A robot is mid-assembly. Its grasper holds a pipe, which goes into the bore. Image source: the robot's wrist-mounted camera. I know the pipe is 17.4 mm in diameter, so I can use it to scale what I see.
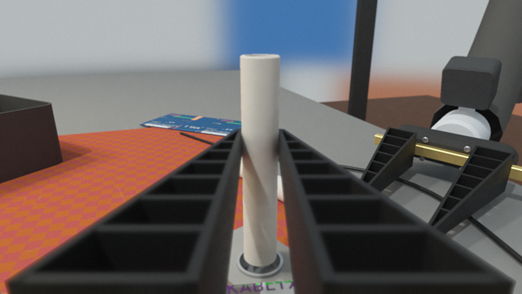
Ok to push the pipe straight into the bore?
Yes. It's lined up and straight, so slide it straight in.
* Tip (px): (260, 255)
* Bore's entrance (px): (259, 259)
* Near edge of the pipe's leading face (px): (260, 266)
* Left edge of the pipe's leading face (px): (244, 255)
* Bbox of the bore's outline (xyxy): [239, 247, 280, 273]
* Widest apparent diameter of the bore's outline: 41 px
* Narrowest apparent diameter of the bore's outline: 26 px
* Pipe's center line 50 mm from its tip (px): (260, 169)
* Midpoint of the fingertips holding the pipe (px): (260, 137)
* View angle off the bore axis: 52°
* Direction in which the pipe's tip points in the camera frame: [0.00, 0.95, 0.32]
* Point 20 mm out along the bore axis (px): (259, 227)
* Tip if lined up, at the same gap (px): (259, 257)
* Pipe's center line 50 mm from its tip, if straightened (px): (260, 169)
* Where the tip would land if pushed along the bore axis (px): (260, 258)
